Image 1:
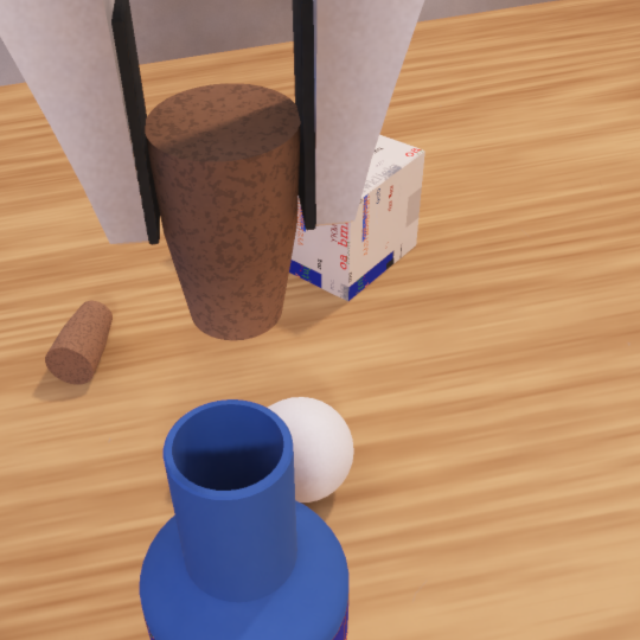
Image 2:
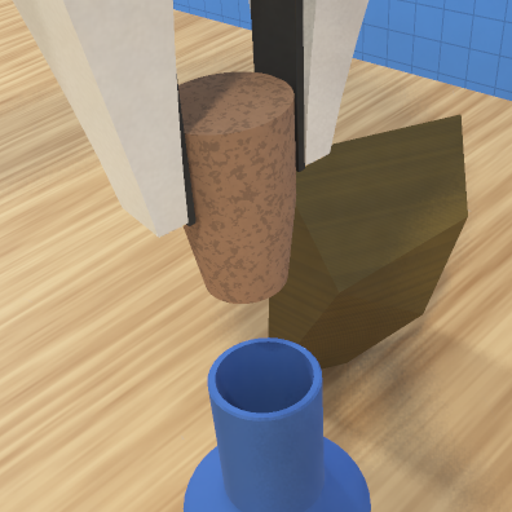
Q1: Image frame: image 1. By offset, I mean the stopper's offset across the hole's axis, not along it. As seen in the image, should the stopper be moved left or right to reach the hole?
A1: Left
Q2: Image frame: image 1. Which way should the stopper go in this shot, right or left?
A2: It should go left.
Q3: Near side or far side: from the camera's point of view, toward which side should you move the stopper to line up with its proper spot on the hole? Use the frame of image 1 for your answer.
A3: Near side
